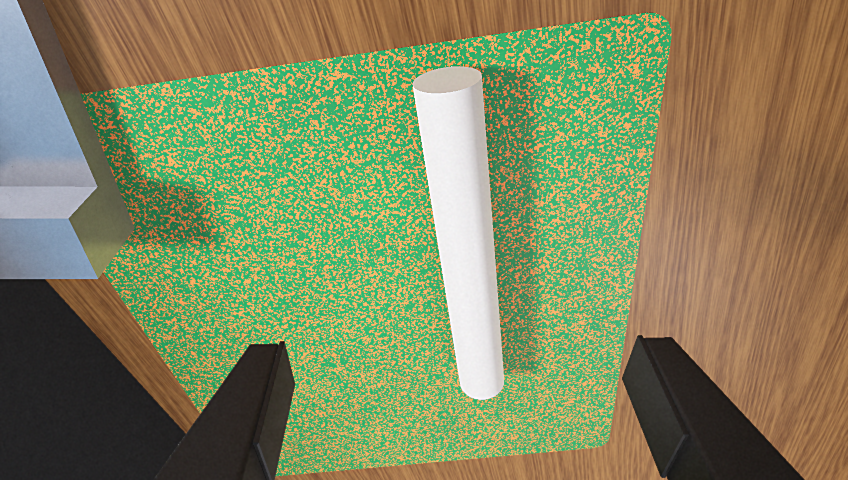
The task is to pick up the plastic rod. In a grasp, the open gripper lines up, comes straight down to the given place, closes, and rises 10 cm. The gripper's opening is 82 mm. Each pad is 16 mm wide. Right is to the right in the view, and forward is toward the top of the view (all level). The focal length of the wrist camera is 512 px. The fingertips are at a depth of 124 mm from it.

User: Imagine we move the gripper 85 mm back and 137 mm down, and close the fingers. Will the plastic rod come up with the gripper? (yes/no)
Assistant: yes
